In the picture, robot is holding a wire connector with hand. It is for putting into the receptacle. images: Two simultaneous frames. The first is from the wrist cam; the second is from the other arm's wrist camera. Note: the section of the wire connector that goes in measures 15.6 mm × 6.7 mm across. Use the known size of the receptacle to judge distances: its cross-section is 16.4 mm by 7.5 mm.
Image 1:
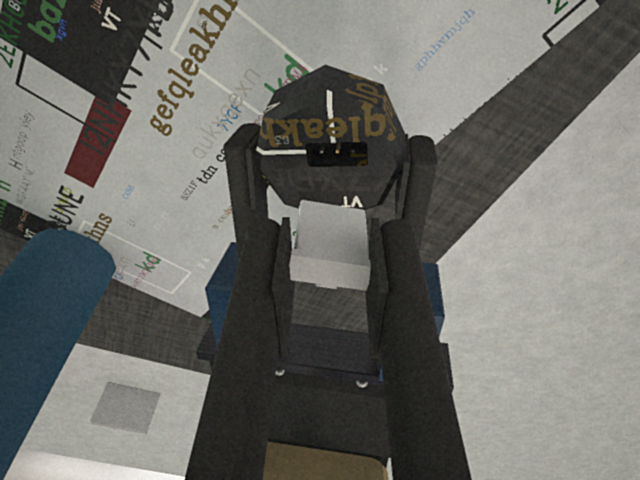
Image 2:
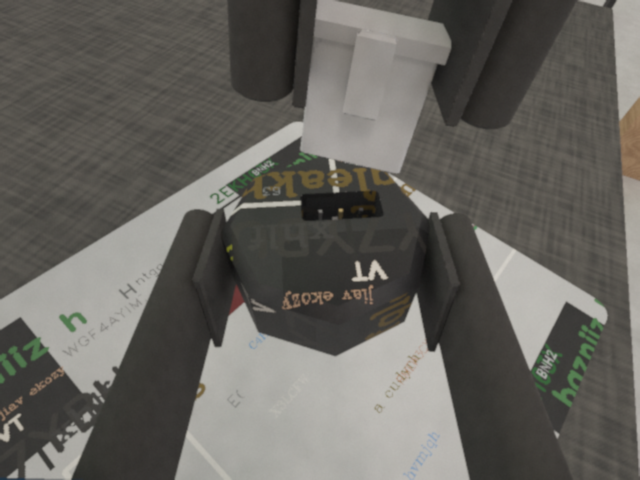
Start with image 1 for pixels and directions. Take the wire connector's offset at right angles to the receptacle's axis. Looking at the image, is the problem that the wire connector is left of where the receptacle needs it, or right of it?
It's right of it.
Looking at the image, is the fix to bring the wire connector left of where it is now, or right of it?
The fix is to bring it left.
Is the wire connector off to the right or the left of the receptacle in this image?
The right
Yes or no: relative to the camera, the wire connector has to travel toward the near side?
Yes
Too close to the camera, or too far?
Too far.
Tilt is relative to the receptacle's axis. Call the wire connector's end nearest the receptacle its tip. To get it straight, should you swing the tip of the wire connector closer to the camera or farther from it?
closer
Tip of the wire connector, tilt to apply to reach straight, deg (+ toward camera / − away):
4°
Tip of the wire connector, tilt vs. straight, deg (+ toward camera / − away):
-4°
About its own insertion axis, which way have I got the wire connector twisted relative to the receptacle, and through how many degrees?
Clockwise, through 17 degrees.
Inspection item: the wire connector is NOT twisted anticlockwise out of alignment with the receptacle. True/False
True
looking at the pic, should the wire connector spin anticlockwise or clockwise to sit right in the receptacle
anticlockwise
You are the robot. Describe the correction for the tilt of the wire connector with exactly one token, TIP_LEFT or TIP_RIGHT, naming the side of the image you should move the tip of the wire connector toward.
TIP_RIGHT
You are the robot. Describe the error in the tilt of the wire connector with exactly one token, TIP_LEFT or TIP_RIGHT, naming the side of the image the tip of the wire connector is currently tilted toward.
TIP_LEFT
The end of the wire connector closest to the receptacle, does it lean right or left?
It leans left.
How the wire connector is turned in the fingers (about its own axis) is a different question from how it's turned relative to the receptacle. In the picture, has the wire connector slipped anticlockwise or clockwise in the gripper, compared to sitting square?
clockwise
